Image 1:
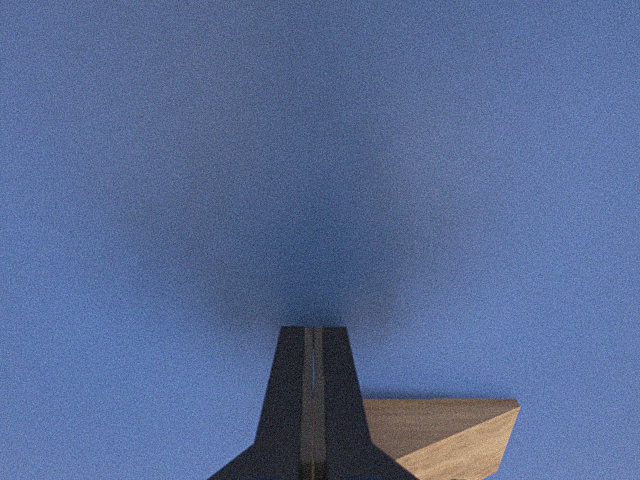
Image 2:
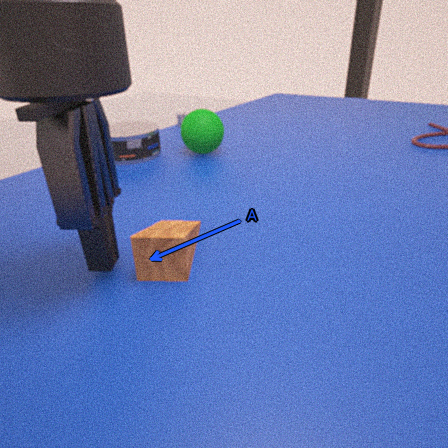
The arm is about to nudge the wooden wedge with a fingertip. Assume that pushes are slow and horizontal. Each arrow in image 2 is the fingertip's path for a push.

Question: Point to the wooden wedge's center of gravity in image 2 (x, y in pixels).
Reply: (169, 243)
